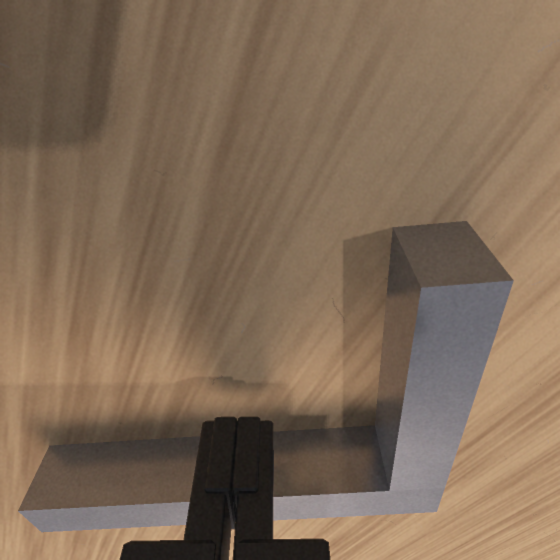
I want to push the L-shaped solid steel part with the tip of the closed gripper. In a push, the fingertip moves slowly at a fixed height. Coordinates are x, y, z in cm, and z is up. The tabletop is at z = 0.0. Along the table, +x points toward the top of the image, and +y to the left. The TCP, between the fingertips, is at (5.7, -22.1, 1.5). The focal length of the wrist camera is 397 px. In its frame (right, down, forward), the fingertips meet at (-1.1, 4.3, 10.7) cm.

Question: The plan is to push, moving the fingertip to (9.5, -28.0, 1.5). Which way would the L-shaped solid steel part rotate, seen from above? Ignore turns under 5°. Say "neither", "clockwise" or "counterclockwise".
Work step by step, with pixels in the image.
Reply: The push goes from (239, 438) to (504, 337).
In the image, it goes mostly right.
The center of mass is at (292, 445). Projected to the push's height, it's at (292, 460).
The push's line passes above the center of mass.
Pushing right, above the center of mass, turns it clockwise.
Answer: clockwise
